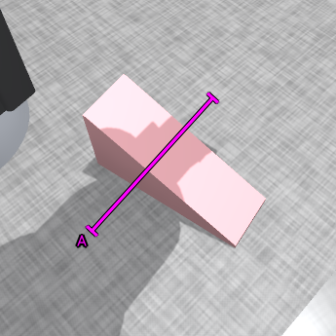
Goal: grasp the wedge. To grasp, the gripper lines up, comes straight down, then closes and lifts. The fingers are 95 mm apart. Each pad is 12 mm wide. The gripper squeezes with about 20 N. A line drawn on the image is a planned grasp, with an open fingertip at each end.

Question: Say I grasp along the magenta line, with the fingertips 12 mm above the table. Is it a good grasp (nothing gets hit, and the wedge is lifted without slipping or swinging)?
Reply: Yes
